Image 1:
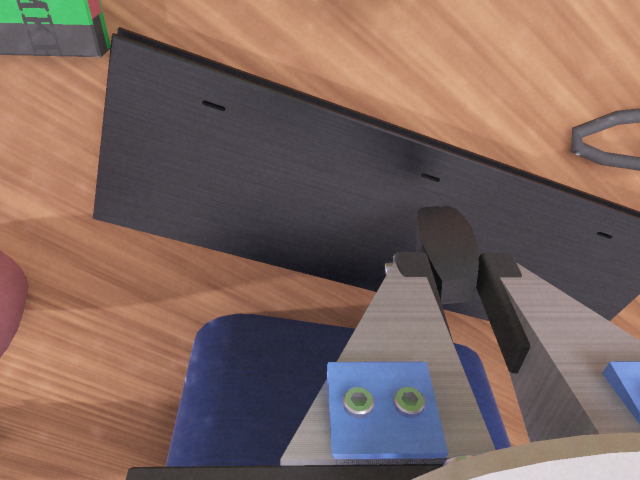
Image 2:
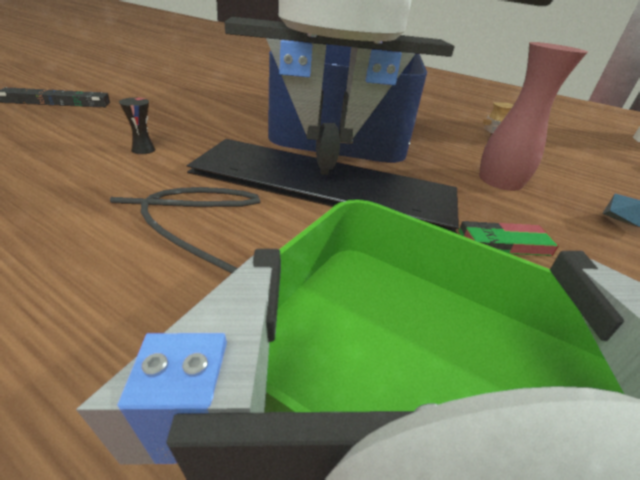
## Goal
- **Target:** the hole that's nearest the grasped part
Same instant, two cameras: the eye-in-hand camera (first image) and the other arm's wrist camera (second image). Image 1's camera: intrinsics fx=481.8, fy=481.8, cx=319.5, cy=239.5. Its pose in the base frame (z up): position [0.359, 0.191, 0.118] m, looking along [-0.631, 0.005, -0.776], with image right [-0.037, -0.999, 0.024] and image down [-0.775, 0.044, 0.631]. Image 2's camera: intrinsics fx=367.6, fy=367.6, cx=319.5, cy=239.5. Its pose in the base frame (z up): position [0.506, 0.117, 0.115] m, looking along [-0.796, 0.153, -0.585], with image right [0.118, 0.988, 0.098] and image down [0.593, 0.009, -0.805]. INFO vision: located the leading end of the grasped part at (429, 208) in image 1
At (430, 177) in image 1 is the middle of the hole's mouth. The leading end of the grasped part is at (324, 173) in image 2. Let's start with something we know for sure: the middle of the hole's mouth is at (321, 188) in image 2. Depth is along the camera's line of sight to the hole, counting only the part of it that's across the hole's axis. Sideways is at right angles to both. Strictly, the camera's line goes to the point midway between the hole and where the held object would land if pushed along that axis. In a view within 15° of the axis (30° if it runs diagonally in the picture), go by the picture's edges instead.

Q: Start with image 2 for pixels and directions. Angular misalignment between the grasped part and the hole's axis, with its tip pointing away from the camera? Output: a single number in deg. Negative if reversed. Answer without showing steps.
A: 0
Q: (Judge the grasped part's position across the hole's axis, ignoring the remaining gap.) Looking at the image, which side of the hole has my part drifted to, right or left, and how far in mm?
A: Right, 0.8 mm
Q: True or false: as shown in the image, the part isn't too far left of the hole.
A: True
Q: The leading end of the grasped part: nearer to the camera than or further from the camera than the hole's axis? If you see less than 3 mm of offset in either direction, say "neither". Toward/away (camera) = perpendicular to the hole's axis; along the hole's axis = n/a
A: further
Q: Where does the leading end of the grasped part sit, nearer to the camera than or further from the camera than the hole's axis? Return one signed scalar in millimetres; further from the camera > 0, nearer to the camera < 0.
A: +4.9
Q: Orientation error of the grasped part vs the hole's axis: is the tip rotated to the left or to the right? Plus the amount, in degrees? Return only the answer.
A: 0°
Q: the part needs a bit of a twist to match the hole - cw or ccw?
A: cw
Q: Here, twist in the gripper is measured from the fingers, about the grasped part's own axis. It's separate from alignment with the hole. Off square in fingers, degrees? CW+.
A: -8°
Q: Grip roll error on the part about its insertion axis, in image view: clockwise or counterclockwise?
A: counterclockwise
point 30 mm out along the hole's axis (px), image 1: (454, 239)
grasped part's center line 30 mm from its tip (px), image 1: (454, 278)
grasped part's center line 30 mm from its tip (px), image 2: (329, 132)
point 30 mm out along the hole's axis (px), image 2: (326, 148)
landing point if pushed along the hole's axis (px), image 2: (323, 185)
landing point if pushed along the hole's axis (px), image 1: (423, 190)
